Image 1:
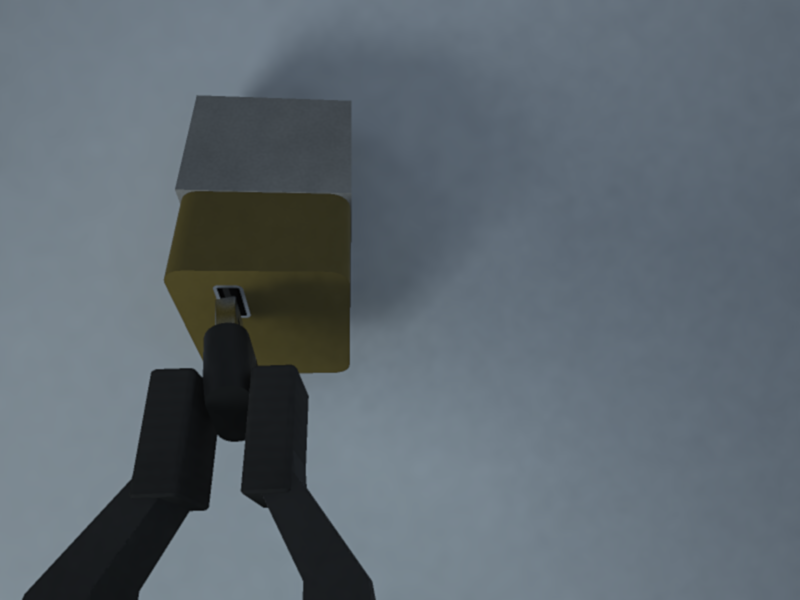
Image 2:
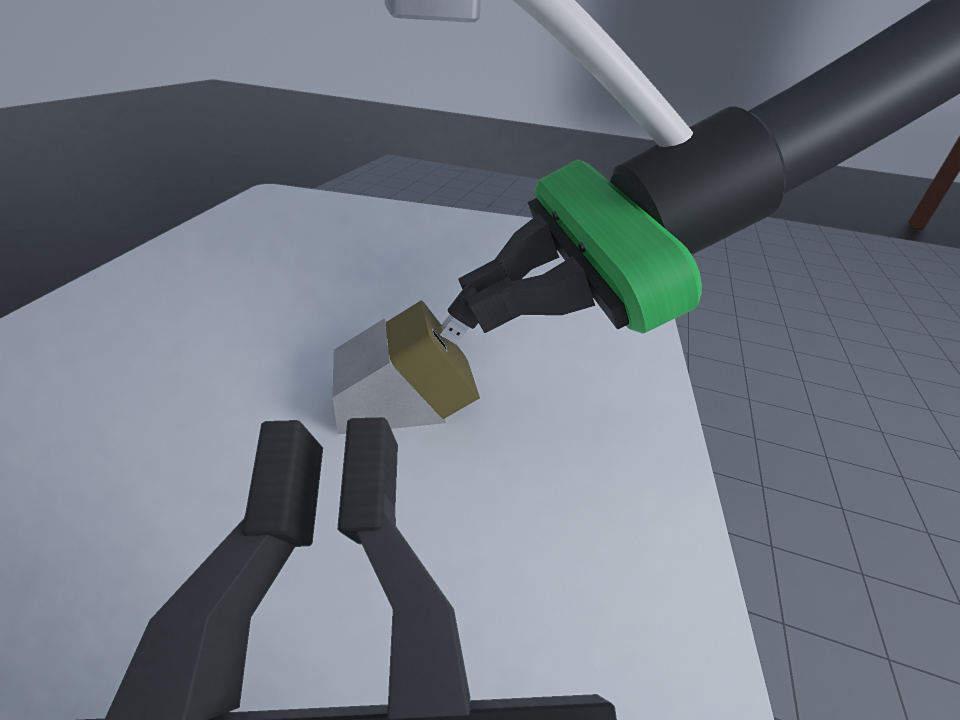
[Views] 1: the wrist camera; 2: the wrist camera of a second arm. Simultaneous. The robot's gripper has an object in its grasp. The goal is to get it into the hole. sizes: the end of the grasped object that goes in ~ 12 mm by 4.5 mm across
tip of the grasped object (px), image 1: [230, 316]
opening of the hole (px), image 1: [232, 302]
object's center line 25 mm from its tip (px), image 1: [233, 397]
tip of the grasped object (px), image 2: [446, 338]
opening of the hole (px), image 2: [439, 340]
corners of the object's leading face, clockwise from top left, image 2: [436, 331], [453, 341], [456, 345], [439, 335]
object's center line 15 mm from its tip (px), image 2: [463, 315]
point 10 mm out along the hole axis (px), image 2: [456, 330]
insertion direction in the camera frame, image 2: [-0.85, 0.50, 0.14]
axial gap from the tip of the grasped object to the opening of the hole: 3.5 mm
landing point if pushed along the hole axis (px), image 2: [440, 341]
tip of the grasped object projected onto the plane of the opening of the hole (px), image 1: [232, 304]

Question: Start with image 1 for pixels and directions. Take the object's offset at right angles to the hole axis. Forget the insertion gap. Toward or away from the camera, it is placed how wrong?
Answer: Too far away from the camera

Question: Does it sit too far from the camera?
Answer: Yes.

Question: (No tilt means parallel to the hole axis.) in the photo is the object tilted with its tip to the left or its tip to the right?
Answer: left

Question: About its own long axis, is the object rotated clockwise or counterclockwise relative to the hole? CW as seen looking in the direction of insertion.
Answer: counterclockwise

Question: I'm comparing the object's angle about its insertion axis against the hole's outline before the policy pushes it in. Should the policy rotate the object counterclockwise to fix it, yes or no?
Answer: No.

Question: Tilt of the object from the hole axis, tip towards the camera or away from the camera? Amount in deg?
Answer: away, 20.3 degrees

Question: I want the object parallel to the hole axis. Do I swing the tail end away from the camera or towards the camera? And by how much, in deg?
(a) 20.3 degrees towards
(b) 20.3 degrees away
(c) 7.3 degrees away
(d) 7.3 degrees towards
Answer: b

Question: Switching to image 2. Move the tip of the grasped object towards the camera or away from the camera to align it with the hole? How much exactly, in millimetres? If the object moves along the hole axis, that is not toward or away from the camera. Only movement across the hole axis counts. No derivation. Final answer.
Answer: towards, 0.4 mm

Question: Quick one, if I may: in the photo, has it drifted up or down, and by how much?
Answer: Down, 0.8 mm
